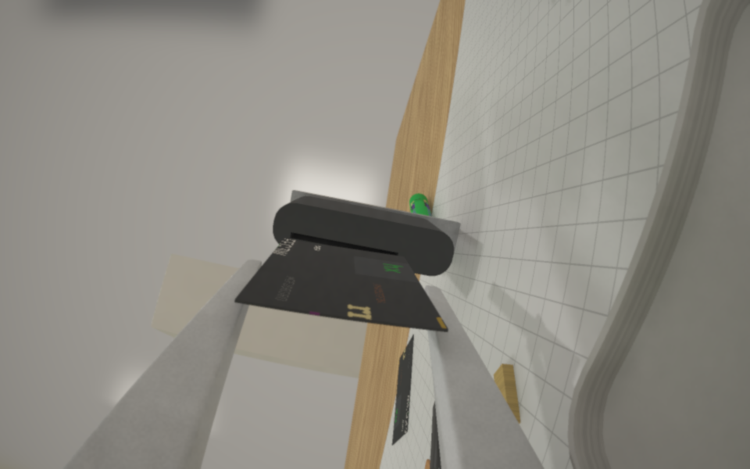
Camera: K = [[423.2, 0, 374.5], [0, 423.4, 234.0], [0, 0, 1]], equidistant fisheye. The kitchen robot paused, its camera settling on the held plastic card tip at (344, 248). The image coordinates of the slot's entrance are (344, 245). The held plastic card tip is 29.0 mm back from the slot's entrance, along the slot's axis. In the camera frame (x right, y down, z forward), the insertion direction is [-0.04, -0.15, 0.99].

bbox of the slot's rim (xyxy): [289, 232, 398, 258]
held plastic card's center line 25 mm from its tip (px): (343, 261)
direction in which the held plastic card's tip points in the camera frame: [-0.07, -0.16, 0.98]
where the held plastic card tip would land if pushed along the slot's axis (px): (346, 238)
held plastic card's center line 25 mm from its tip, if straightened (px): (341, 260)
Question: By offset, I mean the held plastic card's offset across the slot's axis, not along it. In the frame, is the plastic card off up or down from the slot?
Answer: up
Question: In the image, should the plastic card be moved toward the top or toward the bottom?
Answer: Bottom
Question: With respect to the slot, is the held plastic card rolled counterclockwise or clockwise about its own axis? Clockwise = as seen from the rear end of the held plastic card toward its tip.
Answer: counterclockwise
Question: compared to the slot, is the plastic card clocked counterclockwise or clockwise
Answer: counterclockwise
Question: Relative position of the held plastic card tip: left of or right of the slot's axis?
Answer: right
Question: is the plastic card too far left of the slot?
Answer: no
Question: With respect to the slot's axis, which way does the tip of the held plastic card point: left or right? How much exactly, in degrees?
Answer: 1.6 degrees left
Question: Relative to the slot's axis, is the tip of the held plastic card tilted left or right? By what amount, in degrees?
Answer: 1.6 degrees left
